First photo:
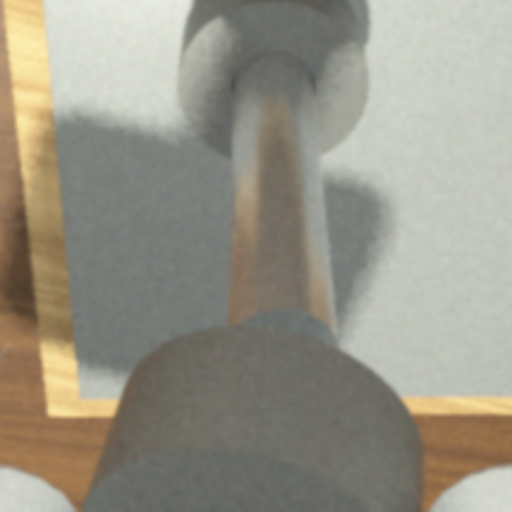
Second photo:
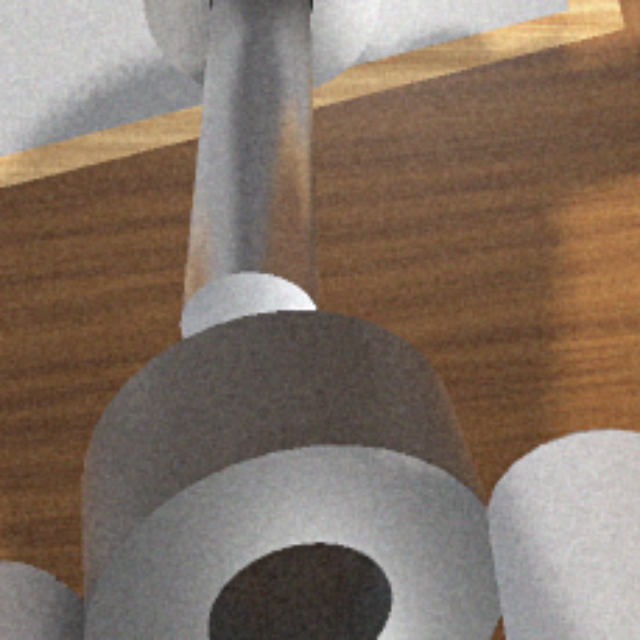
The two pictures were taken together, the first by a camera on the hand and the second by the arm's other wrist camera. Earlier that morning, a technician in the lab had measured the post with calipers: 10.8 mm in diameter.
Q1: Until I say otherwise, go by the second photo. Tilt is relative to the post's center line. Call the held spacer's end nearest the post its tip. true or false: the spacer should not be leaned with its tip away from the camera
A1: true
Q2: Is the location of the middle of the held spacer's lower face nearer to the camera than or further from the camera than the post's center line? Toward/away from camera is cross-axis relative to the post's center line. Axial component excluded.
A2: further
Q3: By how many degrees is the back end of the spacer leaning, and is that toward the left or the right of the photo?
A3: 9°, toward the right.
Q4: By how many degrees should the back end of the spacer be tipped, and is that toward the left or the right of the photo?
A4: 9°, toward the left.
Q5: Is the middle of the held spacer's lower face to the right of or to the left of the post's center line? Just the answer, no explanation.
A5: right
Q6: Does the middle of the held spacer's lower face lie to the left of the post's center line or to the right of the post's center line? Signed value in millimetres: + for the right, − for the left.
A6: 1.9
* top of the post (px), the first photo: (282, 352)
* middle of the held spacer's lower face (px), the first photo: (268, 440)
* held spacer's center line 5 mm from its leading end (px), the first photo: (258, 493)
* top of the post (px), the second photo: (250, 326)
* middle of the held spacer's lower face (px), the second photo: (272, 461)
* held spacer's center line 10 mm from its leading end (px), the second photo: (296, 589)
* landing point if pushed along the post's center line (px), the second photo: (274, 336)
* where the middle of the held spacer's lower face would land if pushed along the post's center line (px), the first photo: (267, 340)
